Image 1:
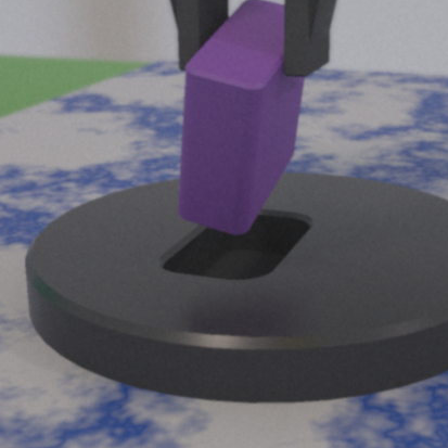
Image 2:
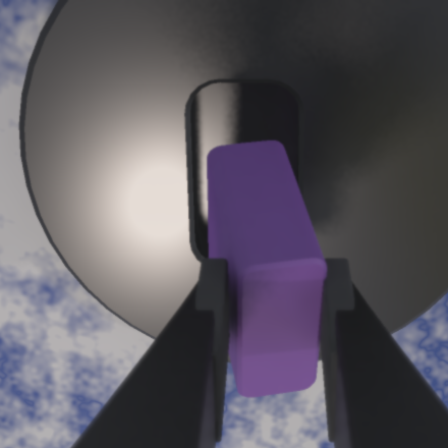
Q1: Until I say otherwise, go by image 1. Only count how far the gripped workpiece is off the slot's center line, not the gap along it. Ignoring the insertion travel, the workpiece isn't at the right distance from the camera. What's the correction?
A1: Move it farther from the camera.
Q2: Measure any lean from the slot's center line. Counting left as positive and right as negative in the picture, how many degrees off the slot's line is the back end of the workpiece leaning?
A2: -5°
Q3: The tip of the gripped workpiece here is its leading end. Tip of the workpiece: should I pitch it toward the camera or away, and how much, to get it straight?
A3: Toward, 20°
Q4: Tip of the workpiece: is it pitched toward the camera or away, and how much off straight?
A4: Away, 20°
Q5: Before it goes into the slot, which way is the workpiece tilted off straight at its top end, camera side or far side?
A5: Camera side
